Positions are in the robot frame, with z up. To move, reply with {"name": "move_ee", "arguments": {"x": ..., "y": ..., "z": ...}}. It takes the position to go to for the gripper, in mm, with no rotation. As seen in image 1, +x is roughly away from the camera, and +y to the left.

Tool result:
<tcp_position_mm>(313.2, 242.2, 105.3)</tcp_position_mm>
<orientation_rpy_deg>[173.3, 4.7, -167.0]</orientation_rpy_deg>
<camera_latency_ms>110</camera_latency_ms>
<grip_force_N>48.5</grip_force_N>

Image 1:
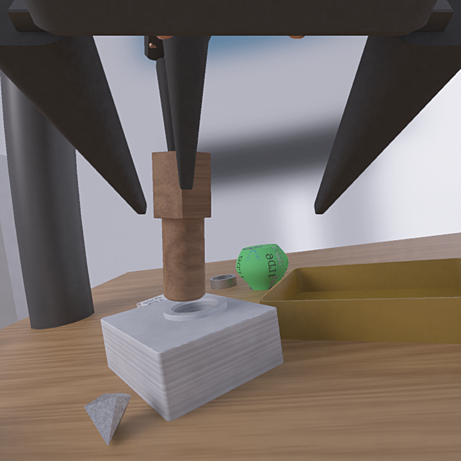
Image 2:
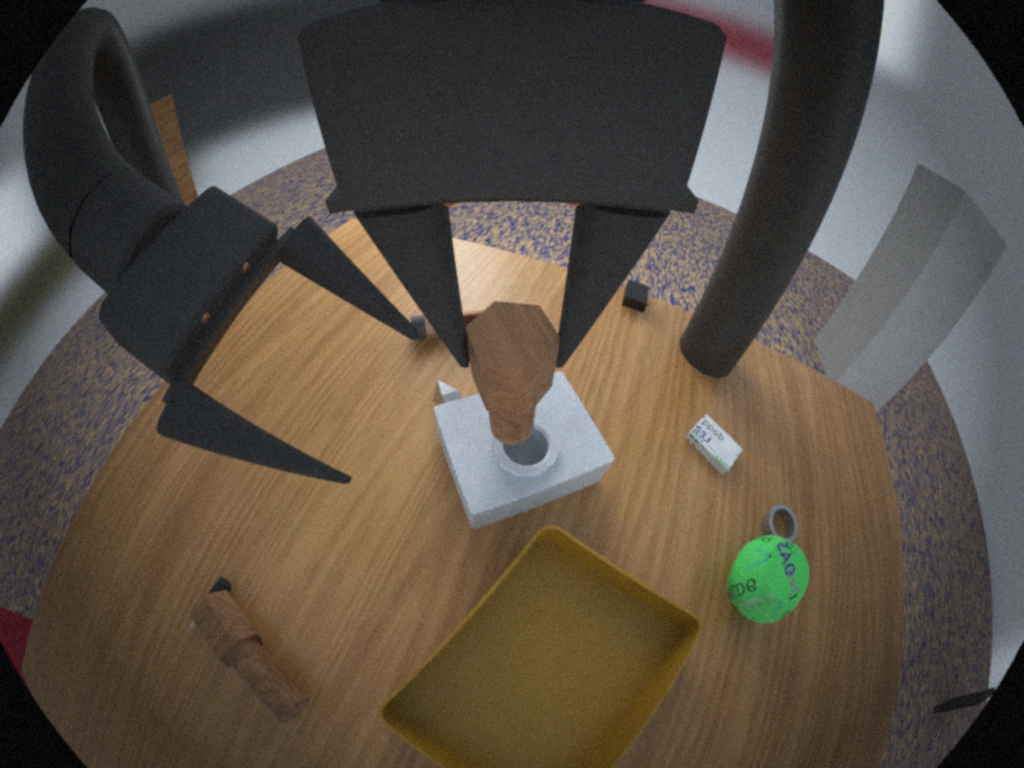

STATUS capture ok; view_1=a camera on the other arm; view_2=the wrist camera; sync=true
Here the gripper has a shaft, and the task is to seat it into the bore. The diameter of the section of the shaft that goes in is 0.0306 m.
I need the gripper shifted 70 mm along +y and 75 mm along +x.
{"name": "move_ee", "arguments": {"x": 388.2, "y": 312.2, "z": 105.3}}
